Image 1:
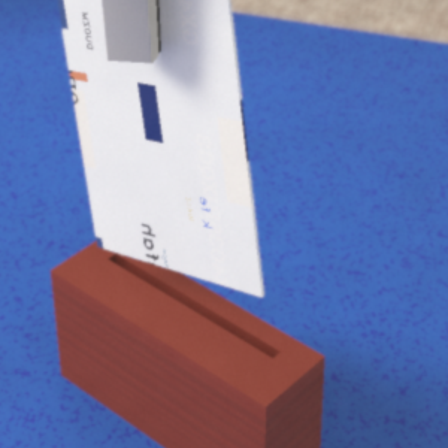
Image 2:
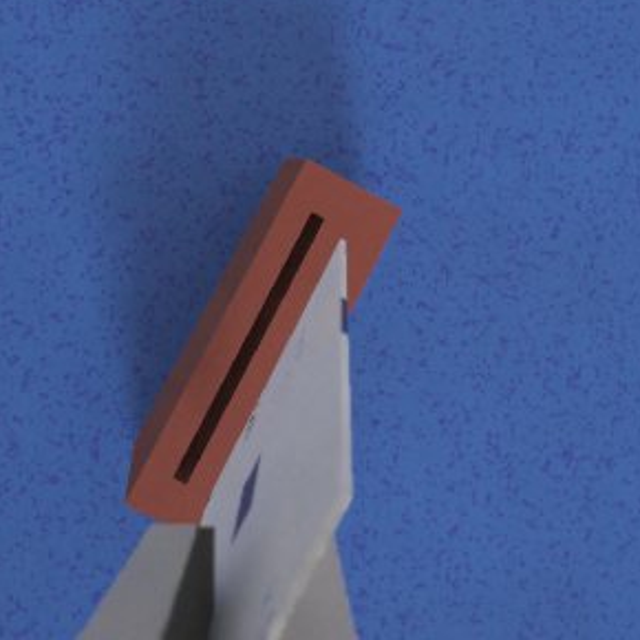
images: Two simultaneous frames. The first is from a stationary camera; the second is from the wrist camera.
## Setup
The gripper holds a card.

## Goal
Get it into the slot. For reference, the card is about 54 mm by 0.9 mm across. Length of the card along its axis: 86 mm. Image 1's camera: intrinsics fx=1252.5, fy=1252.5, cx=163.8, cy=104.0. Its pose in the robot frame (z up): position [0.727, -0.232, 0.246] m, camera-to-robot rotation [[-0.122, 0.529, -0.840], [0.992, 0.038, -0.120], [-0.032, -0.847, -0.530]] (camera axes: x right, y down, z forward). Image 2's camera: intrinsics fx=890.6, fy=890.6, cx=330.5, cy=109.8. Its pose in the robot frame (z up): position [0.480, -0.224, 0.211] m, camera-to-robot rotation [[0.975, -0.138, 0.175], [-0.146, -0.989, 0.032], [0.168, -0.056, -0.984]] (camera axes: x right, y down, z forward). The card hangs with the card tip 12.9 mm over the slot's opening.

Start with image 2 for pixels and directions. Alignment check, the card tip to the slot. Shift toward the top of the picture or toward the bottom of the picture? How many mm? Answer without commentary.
up, 2.3 mm
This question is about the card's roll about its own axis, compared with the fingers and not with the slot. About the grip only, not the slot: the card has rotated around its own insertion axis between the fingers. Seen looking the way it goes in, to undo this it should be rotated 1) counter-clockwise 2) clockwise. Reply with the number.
1
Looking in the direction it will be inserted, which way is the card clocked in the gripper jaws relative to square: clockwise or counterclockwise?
Clockwise
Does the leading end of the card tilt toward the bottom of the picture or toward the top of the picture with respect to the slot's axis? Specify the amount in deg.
up, 8.6°
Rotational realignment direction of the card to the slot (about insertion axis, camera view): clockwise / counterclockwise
clockwise
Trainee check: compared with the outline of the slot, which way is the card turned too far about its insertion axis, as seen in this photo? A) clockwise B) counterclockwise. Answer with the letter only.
B
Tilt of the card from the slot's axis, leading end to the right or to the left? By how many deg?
right, 10.2°
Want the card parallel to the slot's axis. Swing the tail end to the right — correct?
yes
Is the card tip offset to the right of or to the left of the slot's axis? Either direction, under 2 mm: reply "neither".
right
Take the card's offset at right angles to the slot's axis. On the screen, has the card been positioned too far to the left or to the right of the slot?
It has been positioned too far to the right.
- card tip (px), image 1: [176, 270]
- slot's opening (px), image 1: [189, 303]
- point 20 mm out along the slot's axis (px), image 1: [188, 240]
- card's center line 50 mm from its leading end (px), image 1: [149, 77]
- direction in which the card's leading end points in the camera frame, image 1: [0.13, 0.93, 0.34]
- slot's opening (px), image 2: [250, 345]
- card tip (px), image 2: [275, 372]
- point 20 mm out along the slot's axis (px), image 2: [259, 369]
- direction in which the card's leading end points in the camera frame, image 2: [0.01, -0.09, 1.00]
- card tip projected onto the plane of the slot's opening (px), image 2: [268, 356]
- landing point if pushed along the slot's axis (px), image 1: [177, 310]
